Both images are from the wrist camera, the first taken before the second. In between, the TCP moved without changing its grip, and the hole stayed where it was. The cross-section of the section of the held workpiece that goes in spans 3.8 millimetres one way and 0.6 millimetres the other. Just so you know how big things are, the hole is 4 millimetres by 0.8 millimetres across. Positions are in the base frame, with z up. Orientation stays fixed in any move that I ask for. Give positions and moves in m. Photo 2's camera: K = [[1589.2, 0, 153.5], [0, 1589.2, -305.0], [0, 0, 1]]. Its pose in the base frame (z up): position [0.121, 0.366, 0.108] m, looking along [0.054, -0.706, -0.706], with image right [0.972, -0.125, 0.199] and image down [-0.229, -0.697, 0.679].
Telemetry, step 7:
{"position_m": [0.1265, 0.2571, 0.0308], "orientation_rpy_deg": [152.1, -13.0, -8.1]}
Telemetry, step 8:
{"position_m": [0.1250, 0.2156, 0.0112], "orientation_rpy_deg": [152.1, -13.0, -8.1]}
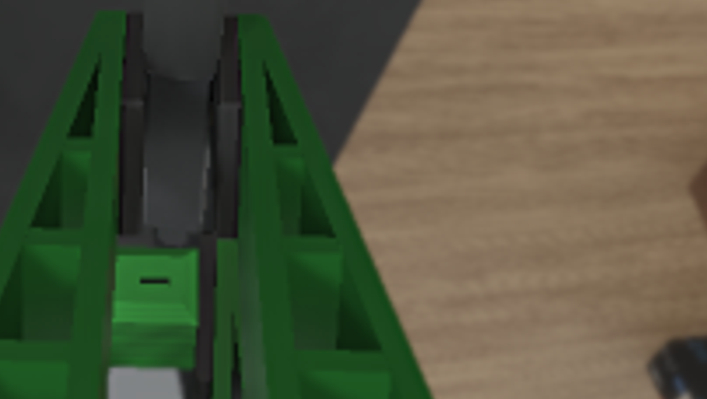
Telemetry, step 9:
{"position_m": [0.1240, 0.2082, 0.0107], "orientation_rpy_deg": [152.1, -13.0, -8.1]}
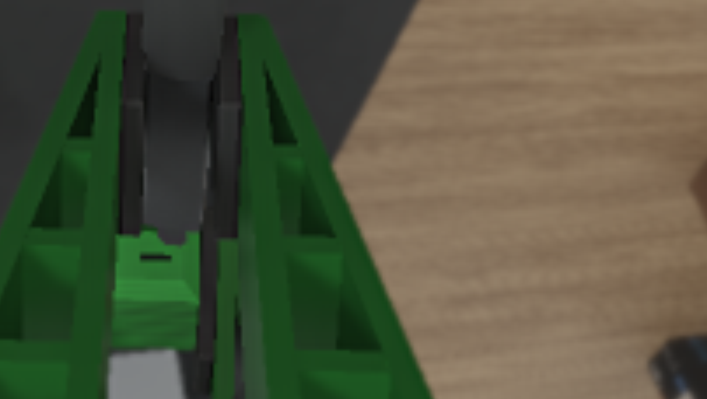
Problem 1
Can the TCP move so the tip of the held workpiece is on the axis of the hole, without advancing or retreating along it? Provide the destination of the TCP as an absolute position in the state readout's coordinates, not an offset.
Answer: [0.1219, 0.2085, 0.0108]
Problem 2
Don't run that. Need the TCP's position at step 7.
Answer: [0.1265, 0.2571, 0.0308]
